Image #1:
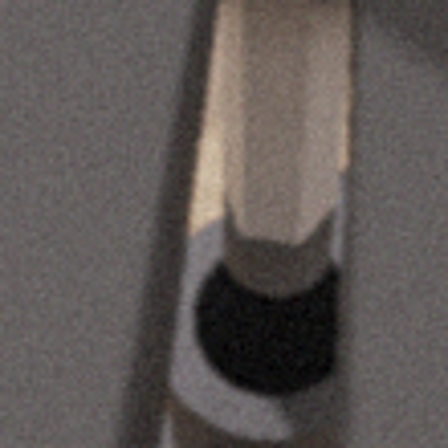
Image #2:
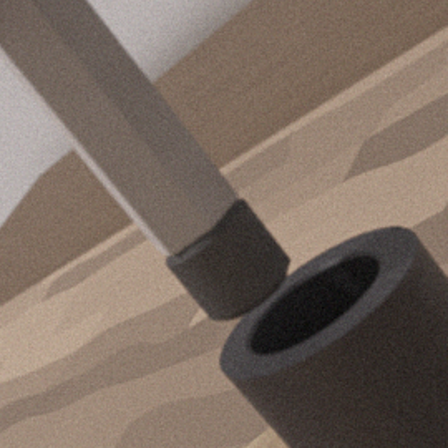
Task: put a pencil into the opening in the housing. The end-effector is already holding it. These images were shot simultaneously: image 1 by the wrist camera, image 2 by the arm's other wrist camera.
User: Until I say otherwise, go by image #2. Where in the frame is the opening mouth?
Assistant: [309, 303]
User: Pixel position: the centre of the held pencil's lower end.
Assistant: [254, 295]
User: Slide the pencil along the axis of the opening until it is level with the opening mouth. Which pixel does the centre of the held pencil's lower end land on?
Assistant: [272, 317]
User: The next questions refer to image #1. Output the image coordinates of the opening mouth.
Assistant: [274, 315]
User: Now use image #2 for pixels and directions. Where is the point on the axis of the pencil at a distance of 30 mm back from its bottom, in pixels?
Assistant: [62, 55]
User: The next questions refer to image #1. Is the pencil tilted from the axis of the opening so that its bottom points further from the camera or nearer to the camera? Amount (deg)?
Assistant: Nearer, 1°
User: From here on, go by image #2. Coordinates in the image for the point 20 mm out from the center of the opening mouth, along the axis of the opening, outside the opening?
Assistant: [182, 146]
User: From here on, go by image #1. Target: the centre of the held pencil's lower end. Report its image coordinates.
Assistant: [277, 247]
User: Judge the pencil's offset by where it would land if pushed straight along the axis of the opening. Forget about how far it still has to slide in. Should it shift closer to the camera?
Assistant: Yes
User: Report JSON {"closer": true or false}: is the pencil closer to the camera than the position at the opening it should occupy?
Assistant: {"closer": false}
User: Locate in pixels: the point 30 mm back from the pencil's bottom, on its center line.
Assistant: [284, 54]
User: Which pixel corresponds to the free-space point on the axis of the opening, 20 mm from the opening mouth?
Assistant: [268, 203]
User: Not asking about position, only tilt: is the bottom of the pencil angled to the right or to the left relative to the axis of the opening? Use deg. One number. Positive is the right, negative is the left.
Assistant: -2
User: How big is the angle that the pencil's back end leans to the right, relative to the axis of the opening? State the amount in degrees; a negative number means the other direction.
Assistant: 2
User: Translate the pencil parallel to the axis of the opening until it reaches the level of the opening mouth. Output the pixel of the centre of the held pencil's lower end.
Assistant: [278, 263]
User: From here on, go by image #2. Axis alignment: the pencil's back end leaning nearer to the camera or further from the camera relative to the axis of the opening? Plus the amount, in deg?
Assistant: Further, 2°
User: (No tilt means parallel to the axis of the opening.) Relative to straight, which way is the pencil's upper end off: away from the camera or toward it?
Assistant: Its upper end is off away from the camera.
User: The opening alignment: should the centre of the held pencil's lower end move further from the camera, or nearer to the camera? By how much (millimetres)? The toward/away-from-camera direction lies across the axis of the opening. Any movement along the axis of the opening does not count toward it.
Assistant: Nearer, 3 mm
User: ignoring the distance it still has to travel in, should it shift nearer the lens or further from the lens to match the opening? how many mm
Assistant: nearer the lens, 3 mm
